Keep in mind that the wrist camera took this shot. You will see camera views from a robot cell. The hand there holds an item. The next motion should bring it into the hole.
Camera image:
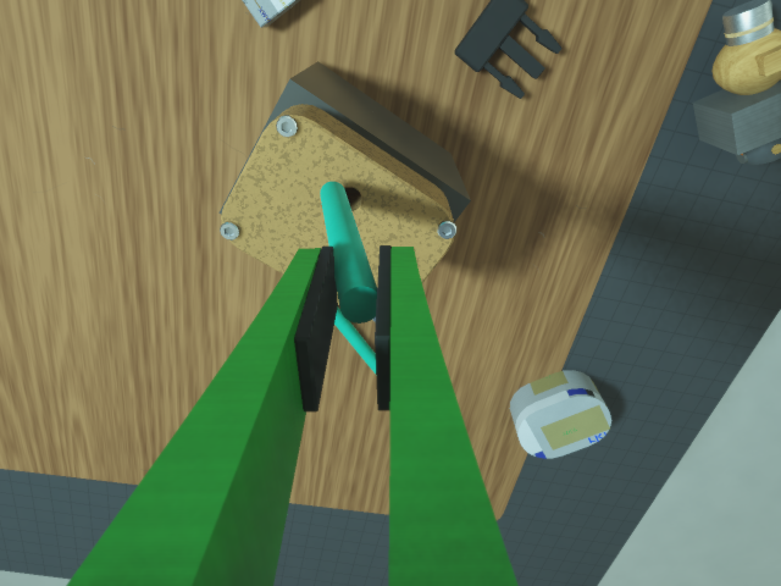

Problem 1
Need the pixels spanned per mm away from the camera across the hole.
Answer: 2.9
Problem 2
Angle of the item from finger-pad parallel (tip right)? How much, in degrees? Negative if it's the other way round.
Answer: -10
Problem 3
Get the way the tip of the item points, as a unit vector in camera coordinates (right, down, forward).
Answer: [-0.17, -0.46, 0.87]
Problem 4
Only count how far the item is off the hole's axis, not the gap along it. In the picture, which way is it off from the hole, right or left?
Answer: left
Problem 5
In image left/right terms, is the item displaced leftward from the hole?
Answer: Yes
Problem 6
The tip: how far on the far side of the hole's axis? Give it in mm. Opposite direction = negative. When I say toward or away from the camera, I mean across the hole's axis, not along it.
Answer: -2.9
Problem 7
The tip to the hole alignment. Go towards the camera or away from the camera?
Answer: away
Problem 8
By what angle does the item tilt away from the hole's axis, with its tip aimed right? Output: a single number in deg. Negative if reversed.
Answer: -9
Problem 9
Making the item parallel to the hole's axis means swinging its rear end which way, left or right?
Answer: left
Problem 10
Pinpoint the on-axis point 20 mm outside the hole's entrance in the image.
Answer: (344, 221)
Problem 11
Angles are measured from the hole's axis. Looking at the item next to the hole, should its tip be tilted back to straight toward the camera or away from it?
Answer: Its tip should be tilted back toward the camera.
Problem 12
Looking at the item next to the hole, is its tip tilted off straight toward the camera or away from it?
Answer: Its tip is tilted off away from the camera.
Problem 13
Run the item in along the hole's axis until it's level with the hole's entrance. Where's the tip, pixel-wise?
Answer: (335, 186)
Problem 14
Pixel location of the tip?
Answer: (332, 193)
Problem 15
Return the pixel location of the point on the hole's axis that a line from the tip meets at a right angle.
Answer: (347, 207)
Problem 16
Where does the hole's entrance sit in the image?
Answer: (349, 200)
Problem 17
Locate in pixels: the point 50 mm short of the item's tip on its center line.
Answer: (348, 257)
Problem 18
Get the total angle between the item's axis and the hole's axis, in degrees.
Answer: 10°
